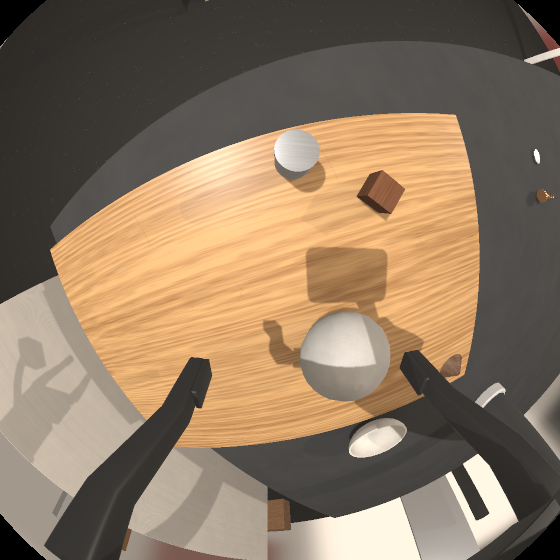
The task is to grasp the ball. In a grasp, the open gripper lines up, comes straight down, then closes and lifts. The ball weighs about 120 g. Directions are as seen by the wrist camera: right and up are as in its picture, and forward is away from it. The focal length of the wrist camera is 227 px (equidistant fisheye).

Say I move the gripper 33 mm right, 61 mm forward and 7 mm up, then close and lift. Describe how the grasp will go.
It slips out as the fingers close.
